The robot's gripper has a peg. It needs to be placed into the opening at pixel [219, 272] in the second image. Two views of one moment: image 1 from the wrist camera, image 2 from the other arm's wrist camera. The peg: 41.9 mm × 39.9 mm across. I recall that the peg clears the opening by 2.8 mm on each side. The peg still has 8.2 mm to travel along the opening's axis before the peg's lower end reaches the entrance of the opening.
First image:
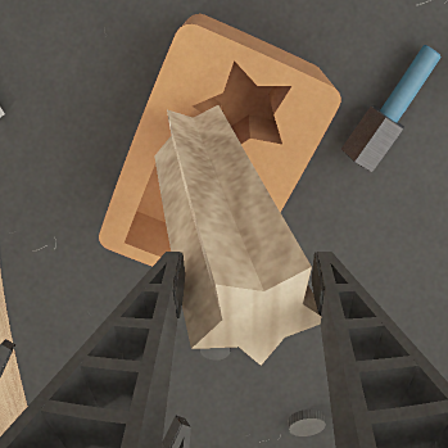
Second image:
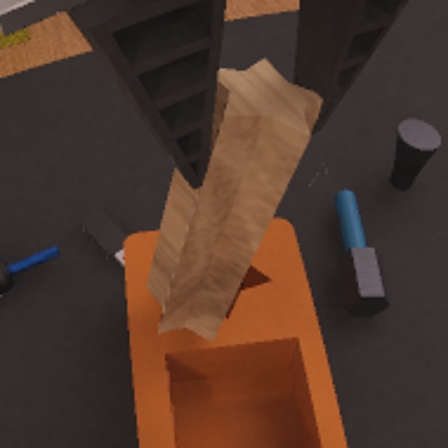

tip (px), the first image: (194, 139)
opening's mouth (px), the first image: (244, 111)
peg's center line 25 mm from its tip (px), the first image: (202, 162)
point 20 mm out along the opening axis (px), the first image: (245, 124)
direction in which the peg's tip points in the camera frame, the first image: [-0.26, -0.40, 0.88]
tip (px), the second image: (187, 305)
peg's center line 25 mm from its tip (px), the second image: (198, 275)
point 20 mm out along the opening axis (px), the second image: (220, 249)
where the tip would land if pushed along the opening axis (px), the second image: (188, 314)
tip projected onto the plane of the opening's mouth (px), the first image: (195, 133)
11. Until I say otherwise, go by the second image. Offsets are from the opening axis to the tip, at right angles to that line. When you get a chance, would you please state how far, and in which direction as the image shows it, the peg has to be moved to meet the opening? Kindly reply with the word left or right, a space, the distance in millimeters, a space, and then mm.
right 16 mm
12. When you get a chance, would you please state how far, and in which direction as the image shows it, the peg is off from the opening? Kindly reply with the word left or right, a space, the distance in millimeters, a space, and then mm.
left 16 mm
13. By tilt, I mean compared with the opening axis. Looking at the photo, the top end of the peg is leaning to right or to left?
right
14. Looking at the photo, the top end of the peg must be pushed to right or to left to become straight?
left
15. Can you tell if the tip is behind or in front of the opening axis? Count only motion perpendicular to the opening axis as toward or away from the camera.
in front
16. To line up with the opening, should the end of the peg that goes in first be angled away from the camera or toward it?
away
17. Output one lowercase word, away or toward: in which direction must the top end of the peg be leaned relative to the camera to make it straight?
toward
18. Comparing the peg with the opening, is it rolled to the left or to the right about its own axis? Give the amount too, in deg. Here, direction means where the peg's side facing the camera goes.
25 degrees right
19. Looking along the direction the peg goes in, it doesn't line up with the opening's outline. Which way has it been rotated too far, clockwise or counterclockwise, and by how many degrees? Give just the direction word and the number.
counterclockwise 25
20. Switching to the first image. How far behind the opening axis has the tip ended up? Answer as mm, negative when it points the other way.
15
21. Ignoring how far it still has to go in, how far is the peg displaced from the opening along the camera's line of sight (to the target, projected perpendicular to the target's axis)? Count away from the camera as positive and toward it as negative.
+15 mm
